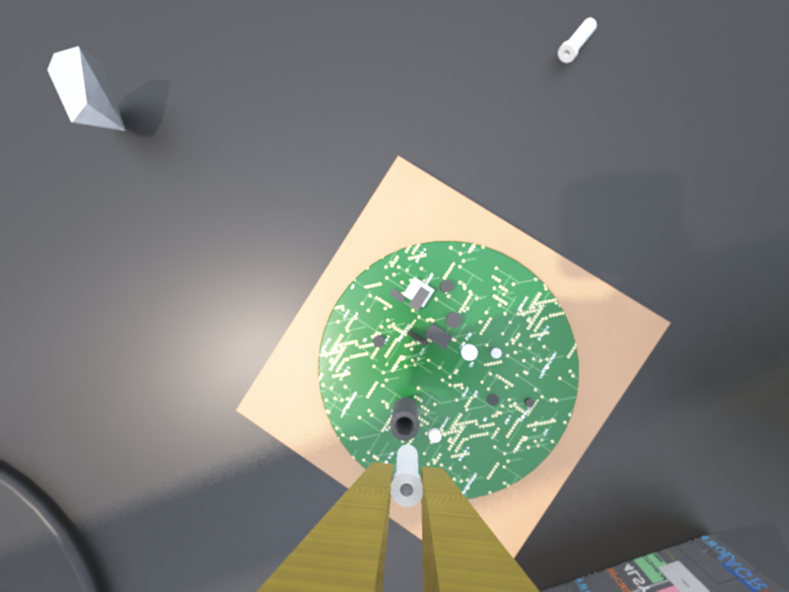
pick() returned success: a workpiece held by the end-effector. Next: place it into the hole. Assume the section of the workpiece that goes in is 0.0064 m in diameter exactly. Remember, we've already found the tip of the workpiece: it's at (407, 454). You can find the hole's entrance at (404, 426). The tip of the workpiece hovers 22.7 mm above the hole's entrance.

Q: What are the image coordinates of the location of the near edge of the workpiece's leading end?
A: (407, 444)
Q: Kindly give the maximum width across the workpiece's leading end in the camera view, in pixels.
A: 20 px
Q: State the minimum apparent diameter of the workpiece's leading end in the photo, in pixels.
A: 20 px
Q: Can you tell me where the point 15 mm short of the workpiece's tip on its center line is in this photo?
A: (406, 484)
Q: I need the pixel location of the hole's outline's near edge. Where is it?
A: (404, 416)
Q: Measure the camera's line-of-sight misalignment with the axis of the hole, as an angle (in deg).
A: 23 deg
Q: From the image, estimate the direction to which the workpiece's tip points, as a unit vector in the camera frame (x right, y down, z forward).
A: [0.06, 0.01, 1.00]
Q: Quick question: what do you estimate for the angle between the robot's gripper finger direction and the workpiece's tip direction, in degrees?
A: 0 deg
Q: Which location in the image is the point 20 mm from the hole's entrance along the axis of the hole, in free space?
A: (403, 452)
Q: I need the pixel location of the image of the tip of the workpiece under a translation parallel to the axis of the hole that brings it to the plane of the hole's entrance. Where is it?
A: (408, 424)
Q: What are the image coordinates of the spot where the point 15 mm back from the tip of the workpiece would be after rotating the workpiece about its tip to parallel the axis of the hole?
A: (406, 484)
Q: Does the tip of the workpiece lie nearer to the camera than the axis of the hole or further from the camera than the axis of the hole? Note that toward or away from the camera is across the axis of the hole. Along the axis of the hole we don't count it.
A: Nearer
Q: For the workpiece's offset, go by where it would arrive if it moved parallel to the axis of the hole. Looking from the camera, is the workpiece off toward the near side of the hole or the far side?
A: Near side
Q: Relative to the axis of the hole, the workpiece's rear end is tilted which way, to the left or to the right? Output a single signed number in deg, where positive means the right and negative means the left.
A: 0
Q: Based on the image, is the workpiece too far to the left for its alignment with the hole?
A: No
